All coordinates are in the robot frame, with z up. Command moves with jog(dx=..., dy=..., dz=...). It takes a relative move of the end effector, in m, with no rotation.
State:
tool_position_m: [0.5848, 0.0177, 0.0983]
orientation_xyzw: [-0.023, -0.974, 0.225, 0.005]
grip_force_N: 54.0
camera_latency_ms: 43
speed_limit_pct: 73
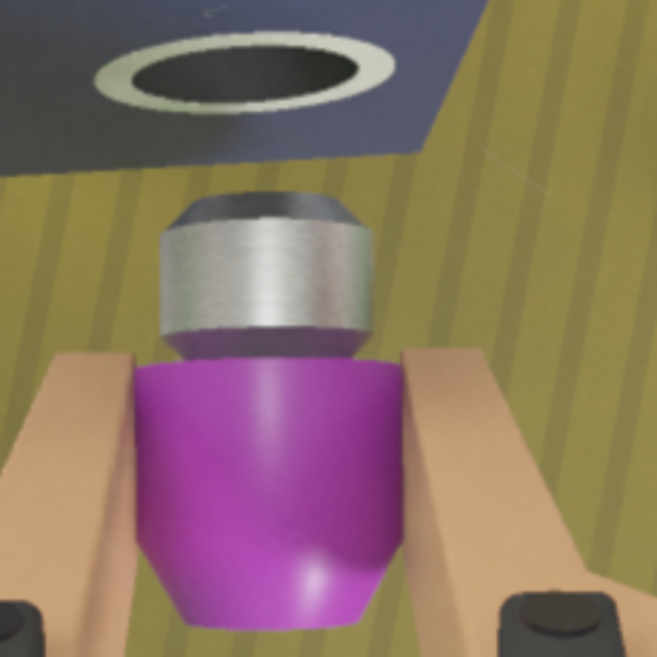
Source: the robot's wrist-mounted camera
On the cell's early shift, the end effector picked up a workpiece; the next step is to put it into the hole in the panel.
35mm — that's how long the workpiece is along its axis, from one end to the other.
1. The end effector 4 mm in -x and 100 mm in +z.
jog(dx=-0.0040, dy=0.0000, dz=0.1000)
